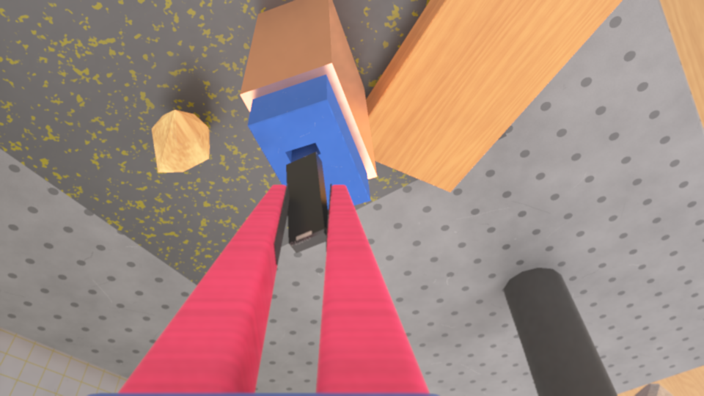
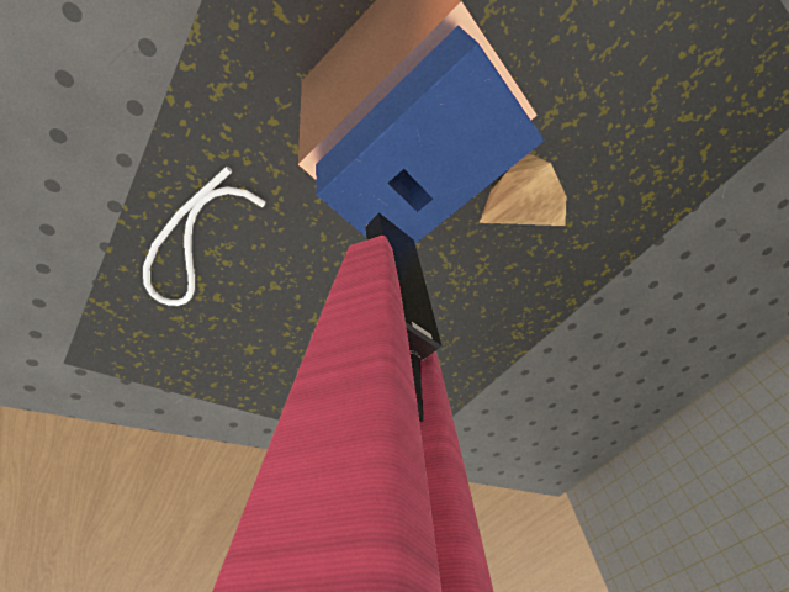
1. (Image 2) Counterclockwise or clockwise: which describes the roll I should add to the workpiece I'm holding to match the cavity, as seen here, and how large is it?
Clockwise, 5°.

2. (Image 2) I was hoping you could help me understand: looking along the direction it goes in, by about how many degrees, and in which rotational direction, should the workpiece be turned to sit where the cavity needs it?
5° clockwise

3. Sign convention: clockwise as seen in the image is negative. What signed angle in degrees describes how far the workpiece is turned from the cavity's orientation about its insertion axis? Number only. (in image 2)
5

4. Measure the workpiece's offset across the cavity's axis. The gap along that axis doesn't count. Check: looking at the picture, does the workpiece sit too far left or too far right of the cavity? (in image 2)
Too far left

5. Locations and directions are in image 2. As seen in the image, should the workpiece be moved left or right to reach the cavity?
Right

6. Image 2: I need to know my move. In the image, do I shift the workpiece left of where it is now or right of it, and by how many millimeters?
Right of it, 10.2 mm

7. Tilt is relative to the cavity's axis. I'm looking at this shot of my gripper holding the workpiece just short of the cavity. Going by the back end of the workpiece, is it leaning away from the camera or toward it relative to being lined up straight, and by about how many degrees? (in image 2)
Toward the camera, 4°

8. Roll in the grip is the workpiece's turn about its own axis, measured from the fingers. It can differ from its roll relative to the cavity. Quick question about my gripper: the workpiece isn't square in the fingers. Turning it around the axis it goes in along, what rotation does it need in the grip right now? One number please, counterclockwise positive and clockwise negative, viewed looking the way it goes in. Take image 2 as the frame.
-24°
